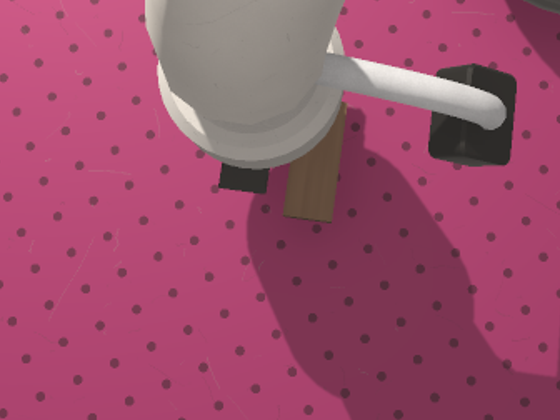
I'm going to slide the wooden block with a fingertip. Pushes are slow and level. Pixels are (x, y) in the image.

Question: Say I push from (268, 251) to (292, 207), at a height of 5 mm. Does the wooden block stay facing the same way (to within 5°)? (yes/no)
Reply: yes
